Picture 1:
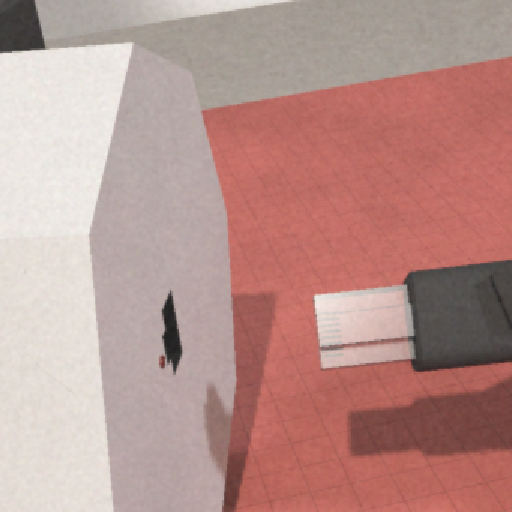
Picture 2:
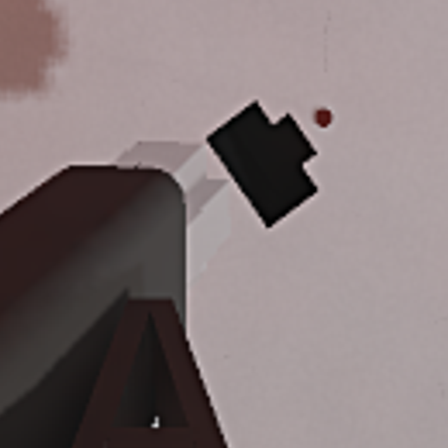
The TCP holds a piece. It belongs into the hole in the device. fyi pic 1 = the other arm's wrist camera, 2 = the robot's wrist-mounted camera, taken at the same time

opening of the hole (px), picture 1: (172, 332)
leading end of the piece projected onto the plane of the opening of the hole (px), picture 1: (180, 337)
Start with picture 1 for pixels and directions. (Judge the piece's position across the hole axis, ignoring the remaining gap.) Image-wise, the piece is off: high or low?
Low
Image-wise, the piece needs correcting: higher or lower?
Higher
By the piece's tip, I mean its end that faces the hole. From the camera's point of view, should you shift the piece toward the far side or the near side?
The near side
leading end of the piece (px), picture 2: (173, 203)
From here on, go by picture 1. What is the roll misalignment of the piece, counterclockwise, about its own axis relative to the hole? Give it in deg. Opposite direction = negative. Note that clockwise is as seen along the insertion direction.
-37
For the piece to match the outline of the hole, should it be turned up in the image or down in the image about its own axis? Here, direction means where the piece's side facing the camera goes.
down
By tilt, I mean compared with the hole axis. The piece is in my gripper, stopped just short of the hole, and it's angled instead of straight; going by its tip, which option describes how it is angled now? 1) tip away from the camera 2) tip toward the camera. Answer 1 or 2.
2
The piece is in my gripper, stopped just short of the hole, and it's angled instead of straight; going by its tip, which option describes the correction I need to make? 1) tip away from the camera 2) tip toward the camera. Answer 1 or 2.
1
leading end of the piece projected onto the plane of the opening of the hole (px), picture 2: (215, 160)
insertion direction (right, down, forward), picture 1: [-0.99, 0.01, 0.17]
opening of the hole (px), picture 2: (261, 164)
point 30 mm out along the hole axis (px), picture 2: (214, 225)
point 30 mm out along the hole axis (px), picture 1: (361, 327)
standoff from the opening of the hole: 23 mm
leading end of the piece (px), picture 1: (316, 334)
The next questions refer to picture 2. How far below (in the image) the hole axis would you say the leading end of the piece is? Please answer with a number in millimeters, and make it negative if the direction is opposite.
0
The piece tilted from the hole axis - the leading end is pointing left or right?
right
